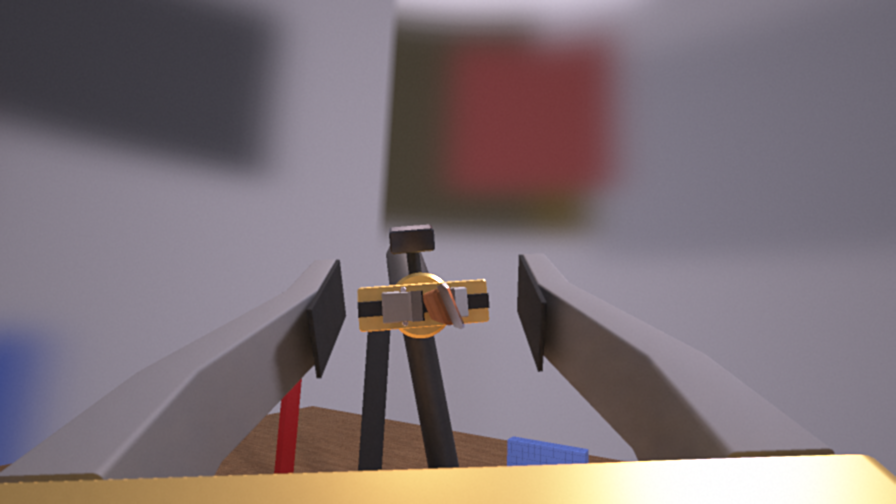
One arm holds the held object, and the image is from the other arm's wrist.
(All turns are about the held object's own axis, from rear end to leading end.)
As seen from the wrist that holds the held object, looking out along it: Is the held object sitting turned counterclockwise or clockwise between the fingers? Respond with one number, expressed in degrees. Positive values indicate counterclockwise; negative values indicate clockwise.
-19

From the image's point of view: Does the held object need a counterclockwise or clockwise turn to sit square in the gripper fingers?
clockwise

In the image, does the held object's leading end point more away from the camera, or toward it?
toward
